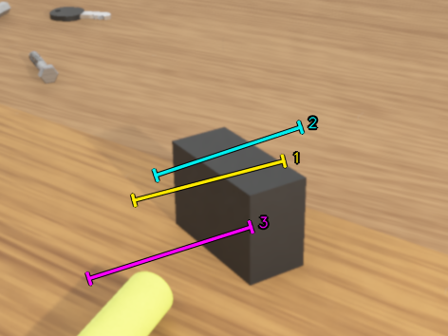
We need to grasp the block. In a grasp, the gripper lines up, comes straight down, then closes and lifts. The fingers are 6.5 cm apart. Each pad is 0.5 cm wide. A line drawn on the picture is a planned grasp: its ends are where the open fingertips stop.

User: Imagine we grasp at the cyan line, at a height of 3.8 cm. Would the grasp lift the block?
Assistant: No.
